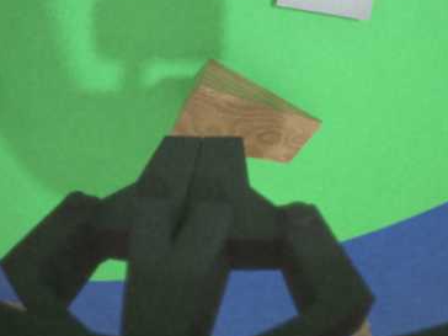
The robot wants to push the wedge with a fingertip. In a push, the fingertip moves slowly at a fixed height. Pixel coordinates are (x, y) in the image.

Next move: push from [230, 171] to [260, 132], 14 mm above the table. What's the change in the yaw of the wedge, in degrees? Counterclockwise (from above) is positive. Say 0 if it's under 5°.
30
